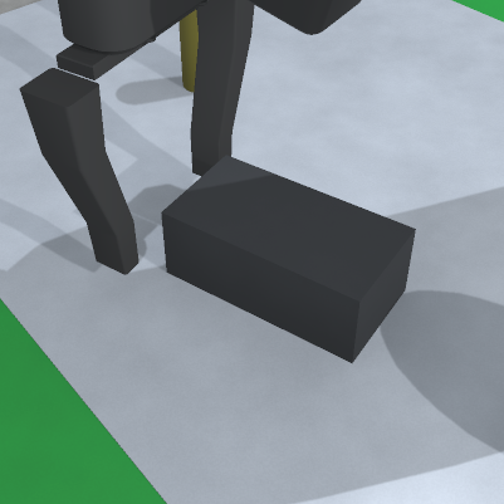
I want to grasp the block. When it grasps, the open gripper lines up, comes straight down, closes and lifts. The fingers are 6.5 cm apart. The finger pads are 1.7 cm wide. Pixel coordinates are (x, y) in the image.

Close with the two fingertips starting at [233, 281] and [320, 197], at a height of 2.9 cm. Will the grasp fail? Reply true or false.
false
